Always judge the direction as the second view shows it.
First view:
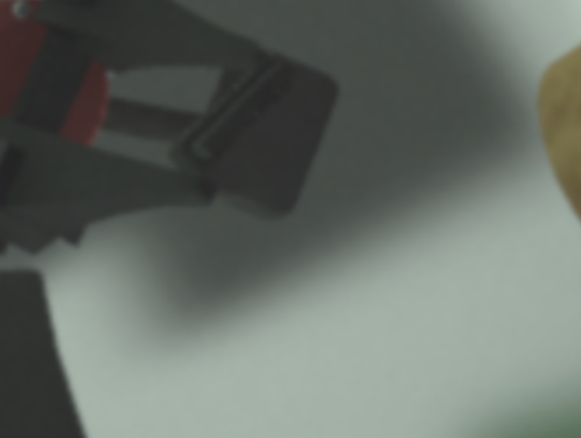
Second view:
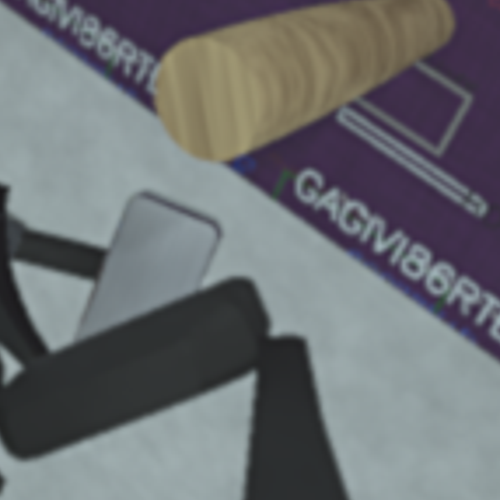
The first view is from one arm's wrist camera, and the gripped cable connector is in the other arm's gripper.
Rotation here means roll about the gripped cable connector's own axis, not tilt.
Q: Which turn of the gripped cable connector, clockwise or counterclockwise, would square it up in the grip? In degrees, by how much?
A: clockwise, 22.2°
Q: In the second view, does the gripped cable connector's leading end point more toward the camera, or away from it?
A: away
